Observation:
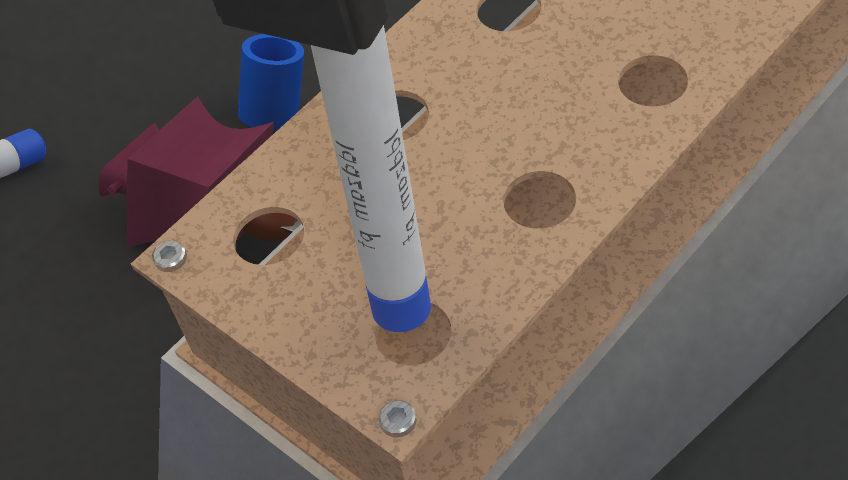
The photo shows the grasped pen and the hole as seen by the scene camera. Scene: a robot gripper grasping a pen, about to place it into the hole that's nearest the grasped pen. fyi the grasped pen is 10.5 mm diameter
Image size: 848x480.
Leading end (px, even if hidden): [402, 310]
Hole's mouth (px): [412, 332]
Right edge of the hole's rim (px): [450, 323]
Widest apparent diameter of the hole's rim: 77 px
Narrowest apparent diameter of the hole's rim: 64 px
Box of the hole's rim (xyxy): [374, 300, 451, 365]
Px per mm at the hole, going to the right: 5.6
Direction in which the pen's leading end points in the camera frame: [0.10, 0.62, 0.78]
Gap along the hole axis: 5.0 mm
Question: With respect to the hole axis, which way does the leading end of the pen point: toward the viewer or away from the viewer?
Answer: Toward
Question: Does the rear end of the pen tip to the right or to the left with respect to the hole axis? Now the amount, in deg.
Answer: Right, 1°
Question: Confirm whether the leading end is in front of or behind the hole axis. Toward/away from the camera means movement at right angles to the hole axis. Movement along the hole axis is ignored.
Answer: Behind
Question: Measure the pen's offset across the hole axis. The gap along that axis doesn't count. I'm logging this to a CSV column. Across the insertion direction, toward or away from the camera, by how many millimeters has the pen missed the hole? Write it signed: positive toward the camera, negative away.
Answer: -1.6
